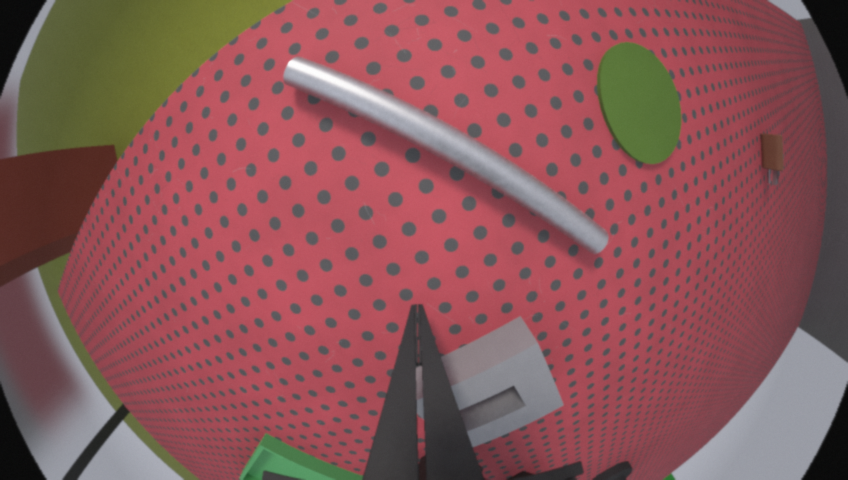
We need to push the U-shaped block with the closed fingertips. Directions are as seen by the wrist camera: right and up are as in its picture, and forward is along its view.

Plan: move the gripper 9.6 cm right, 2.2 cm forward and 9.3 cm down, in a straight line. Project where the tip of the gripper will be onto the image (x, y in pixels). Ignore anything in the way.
[545, 408]

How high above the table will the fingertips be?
2.3 cm

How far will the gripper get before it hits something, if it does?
About 4.3 cm
